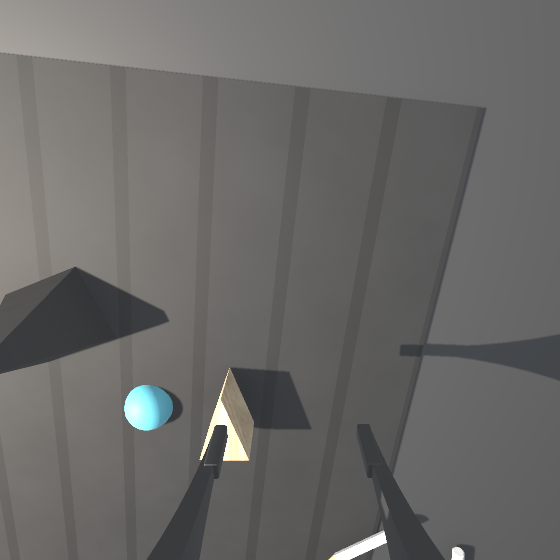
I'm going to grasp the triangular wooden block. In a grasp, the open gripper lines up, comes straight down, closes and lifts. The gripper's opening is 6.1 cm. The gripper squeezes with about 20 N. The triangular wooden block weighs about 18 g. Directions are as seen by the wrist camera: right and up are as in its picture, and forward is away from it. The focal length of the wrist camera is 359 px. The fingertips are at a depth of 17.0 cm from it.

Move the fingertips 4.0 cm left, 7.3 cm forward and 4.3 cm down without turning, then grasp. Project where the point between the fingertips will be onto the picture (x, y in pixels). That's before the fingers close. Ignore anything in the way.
(228, 448)

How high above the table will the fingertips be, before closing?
3.3 cm

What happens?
It's held firmly, and lifts cleanly.
